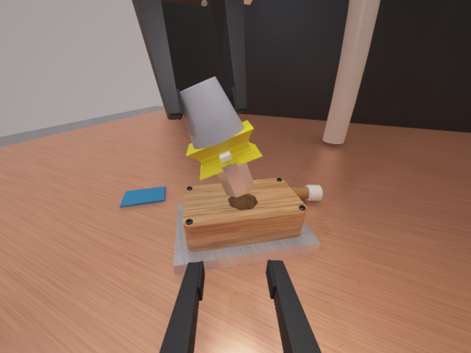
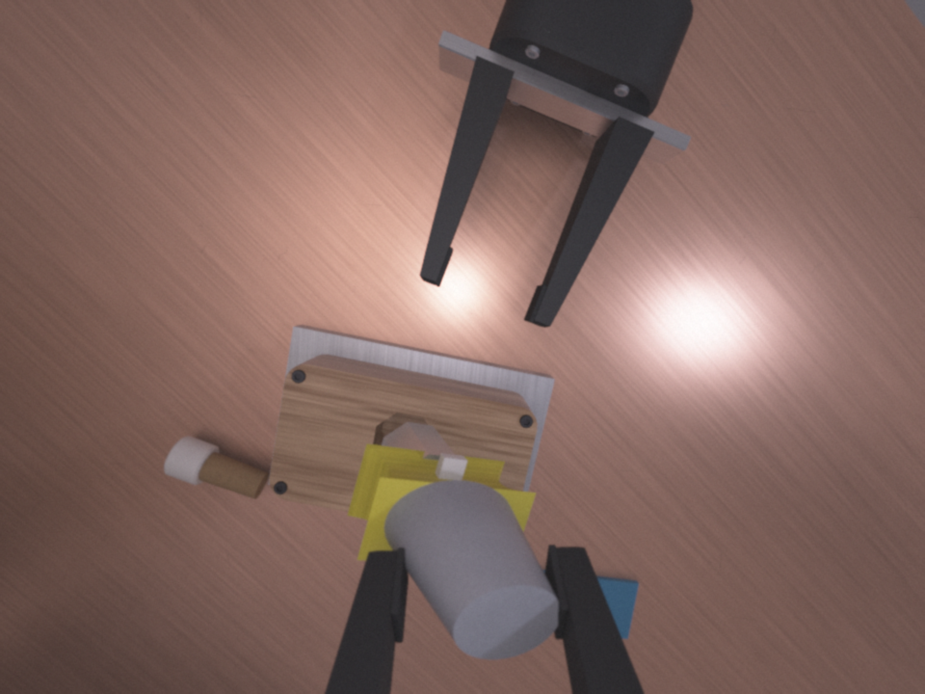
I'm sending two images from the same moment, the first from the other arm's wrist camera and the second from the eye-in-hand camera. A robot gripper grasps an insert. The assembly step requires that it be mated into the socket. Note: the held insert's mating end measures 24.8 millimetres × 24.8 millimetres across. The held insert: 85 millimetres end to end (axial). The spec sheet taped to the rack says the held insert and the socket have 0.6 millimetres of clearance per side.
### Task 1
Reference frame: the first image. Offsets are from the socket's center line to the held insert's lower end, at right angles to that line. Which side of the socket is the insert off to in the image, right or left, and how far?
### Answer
Left, 2.8 mm
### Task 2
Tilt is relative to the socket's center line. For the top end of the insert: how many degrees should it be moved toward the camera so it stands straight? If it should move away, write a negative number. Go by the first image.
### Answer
-4.1°
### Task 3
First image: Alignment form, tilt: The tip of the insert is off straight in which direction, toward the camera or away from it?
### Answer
The tip is off straight by 4.1° away from the camera.
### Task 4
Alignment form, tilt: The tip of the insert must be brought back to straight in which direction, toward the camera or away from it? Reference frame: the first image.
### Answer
The tip must be brought back 4.1° toward the camera.
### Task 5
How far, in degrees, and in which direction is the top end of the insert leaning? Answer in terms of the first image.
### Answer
20.4° to the left
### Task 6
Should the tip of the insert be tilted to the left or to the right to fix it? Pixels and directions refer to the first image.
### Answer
The tip should be tilted to the left.
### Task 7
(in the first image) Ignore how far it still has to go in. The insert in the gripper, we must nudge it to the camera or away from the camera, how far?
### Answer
Away from the camera, 4.3 mm.
